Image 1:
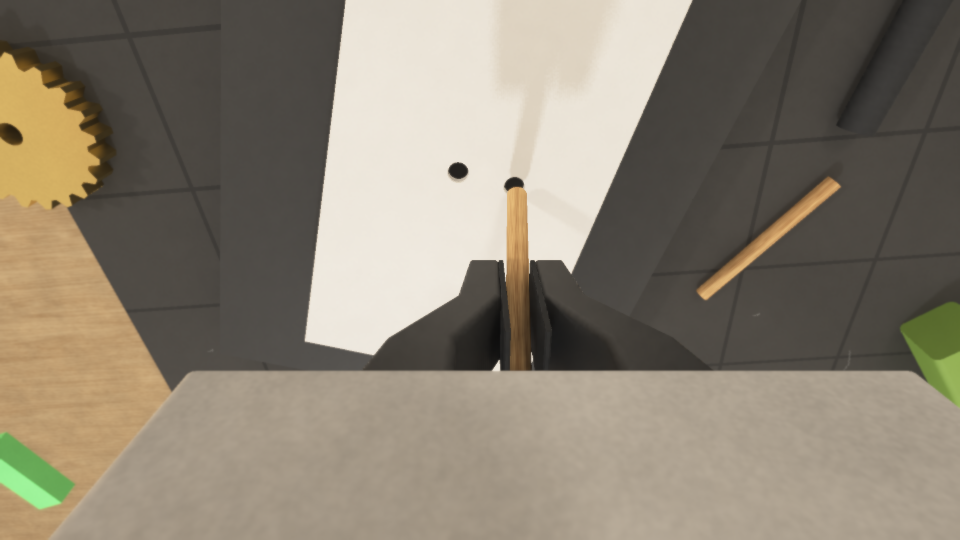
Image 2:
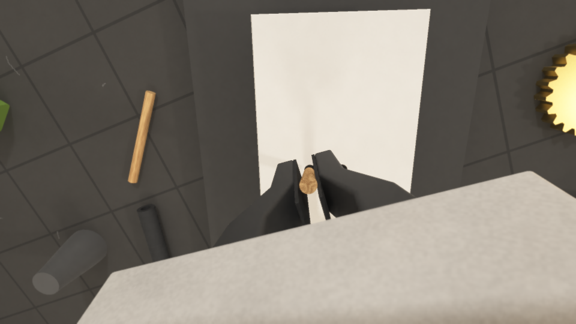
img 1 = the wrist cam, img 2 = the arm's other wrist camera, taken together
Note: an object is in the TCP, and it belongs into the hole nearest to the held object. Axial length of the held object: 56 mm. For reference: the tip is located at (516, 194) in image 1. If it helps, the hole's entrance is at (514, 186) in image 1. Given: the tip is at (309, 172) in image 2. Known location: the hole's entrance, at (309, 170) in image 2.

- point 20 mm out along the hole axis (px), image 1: (519, 221)
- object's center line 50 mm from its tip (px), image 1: (518, 364)
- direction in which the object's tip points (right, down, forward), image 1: [0.04, -0.75, 0.65]
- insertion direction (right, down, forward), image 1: [0.00, -0.54, 0.84]
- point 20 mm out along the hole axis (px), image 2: (311, 186)
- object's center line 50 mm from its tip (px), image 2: (308, 183)
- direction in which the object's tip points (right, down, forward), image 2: [0.07, -0.03, 1.00]
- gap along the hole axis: 4.3 mm
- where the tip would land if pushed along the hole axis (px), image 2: (308, 169)
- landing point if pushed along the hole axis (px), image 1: (515, 188)
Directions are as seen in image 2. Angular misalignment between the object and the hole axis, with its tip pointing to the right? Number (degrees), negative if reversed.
0
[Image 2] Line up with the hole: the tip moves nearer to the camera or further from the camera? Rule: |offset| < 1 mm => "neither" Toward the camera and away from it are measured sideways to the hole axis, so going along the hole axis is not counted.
neither
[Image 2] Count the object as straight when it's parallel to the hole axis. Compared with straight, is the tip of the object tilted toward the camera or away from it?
The tip is tilted 17° away from the camera.
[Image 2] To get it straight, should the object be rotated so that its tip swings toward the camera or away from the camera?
Toward the camera
